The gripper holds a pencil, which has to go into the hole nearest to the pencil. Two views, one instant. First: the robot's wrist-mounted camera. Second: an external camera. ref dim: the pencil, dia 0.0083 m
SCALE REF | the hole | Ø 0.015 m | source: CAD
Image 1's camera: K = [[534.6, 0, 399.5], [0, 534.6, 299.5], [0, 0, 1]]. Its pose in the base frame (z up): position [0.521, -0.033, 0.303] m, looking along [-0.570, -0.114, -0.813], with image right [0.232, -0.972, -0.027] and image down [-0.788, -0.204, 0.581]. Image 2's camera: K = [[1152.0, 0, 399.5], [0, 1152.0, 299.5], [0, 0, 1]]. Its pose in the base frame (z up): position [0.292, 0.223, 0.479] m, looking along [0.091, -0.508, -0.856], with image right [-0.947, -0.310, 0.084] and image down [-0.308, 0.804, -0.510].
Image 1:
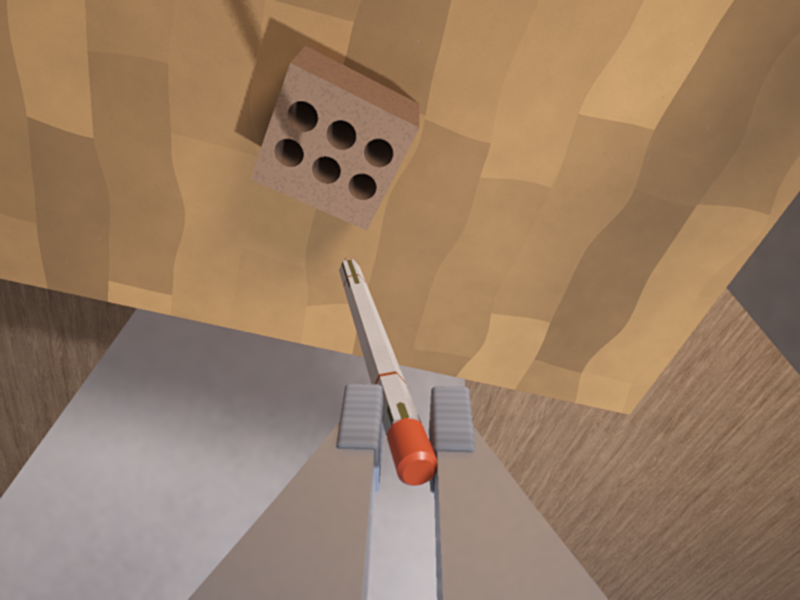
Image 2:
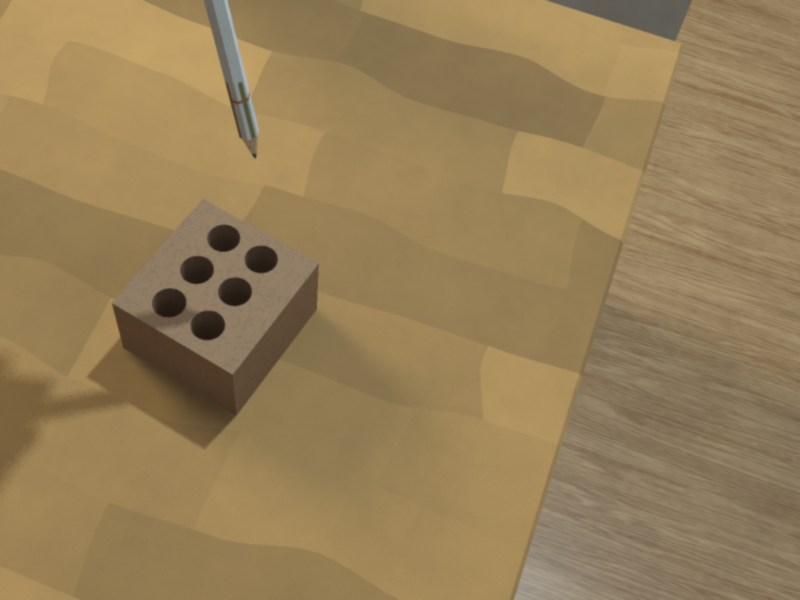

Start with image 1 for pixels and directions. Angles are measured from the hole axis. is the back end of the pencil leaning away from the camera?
no
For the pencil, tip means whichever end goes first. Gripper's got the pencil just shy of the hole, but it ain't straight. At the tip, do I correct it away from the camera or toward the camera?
Toward
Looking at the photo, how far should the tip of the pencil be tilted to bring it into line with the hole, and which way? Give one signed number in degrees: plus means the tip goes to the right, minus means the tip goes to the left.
10°
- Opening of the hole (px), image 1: [362, 186]
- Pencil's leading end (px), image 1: [346, 259]
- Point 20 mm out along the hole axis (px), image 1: [359, 203]
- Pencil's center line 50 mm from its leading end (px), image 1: [362, 307]
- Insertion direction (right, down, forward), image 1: [0.03, -0.58, 0.81]
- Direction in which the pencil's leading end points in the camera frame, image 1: [-0.20, -0.39, 0.90]
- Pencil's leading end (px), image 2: [255, 158]
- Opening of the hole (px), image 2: [261, 259]
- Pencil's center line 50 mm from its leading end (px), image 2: [227, 49]
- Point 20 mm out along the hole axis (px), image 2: [260, 234]
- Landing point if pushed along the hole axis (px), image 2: [259, 260]
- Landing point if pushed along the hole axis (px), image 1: [361, 185]
